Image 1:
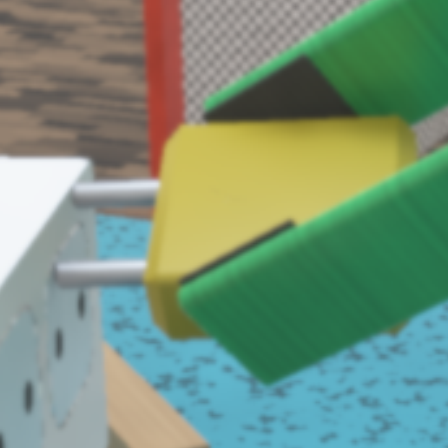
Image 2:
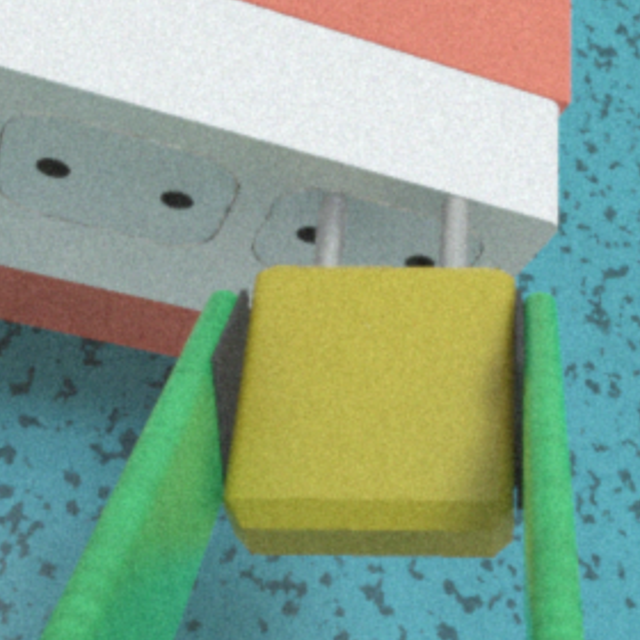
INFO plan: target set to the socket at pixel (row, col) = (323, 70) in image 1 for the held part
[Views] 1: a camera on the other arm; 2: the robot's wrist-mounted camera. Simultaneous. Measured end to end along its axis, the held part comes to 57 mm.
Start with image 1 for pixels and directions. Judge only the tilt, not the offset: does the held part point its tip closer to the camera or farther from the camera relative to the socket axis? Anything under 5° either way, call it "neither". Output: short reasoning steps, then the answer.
If it were straight, the held part would be seen about 78° from end-on
It's seen about 76° from end-on
Its back end leans 78 - 76 = 2° closer to the camera, so its tip points farther from the camera
So: neither
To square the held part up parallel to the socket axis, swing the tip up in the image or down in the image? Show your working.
Tip at [65, 234]
30 mm back along its center line: [248, 228]
If it were straight, that would be at [249, 238]
The difference has a component of 10.2 px up in the image
At about 6.32 px/mm, that's 10.2 / 6.32 = 1.6 mm
Its back end leans asin(1.6 / 30) = 3° that way, so its tip points down in the image
So: up
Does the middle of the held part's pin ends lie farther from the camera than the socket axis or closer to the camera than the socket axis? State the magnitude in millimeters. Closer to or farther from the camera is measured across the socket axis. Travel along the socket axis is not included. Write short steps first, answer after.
Image 1: tip at [65, 234], socket at [70, 323]
Image 2: tip at [395, 202], socket at [366, 249]
Let g be the gap along the axis, d the offset away from image 1's camera, and s the offset downward in image 1
s ≈ -14.5 mm
In image 1 it looks -0.9 mm out along the axis: 0.98 g + 0.21 d + 0.01 s = -0.9
In image 2 it looks 3.7 mm across the axis (right is positive): 0.81 d - 0.59 s = 3.7
Solving: g = 0.5 mm, d = -6.0 mm
So: closer, 6.0 mm
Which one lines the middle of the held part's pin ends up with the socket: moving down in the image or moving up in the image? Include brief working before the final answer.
Tip at [65, 234], socket at [70, 323]
Gap along the axis ≈ 0.4 mm
Pushed straight in, it lands at [63, 234]
Its miss has a component of 88.7 px up in the image
Scale that way ≈ 6.13 px/mm
Offset = 88.7 / 6.13 = 14.5 mm
So: down
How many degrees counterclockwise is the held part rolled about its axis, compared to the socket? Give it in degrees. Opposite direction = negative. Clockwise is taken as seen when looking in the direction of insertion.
25
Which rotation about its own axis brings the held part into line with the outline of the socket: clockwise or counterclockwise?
clockwise
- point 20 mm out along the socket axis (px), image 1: [189, 326]
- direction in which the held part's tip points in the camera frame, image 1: [-0.99, 0.01, 0.12]
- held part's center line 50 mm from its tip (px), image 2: [373, 495]
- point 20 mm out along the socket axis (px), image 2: [356, 355]
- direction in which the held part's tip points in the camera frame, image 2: [0.01, -0.83, 0.56]
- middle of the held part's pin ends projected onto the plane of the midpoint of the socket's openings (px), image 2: [395, 200]
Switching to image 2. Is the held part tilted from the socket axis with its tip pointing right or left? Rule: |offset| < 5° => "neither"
neither
